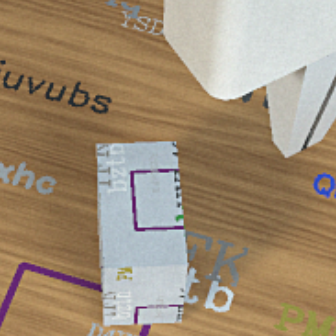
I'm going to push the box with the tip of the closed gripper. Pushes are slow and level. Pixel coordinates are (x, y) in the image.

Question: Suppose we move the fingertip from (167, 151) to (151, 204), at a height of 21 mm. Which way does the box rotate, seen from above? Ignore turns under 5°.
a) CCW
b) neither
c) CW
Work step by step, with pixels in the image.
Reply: In the image, it goes mostly down.
The center of mass is at (139, 234). Projected to the push's height, it's at (139, 241).
The push's line passes through the center of mass.
Pushing down, through the center of mass, slides it with almost no turn.
Answer: b
